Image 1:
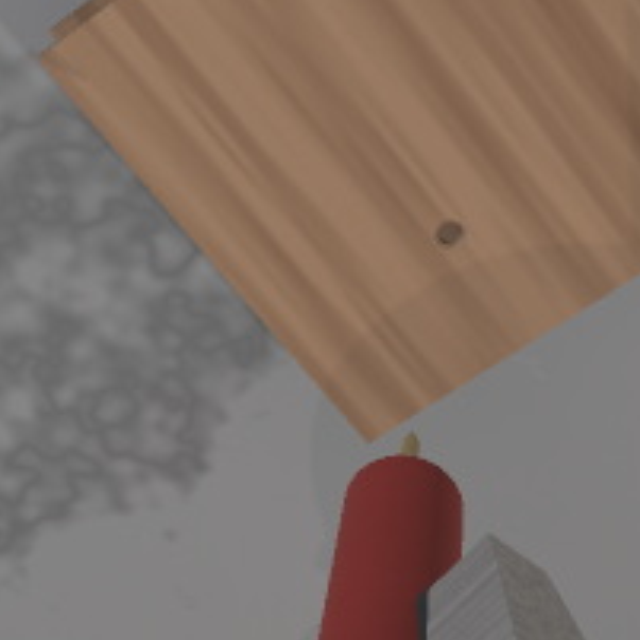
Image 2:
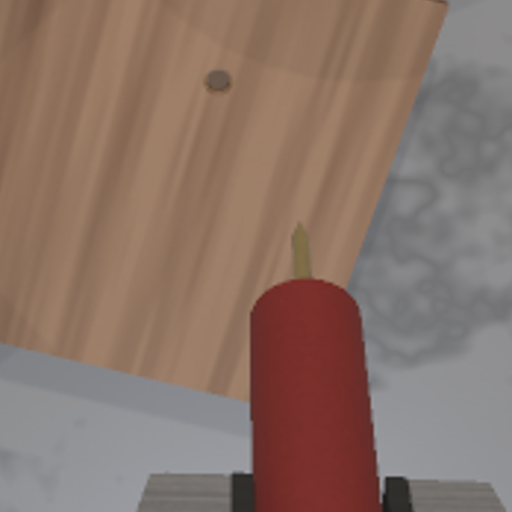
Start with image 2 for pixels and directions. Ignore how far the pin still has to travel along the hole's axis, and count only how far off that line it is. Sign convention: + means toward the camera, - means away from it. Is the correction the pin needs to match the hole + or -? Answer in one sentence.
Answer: The correction is +.

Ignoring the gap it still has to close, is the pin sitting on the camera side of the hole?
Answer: No

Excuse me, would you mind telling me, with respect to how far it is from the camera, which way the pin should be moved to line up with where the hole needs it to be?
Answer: Nearer the camera

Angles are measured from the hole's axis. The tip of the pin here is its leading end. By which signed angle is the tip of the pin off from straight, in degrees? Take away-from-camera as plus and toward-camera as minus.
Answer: -9°

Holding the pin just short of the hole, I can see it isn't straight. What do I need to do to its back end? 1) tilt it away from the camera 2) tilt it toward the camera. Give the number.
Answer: 2

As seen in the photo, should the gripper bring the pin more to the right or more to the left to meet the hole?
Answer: It should bring it more to the left.
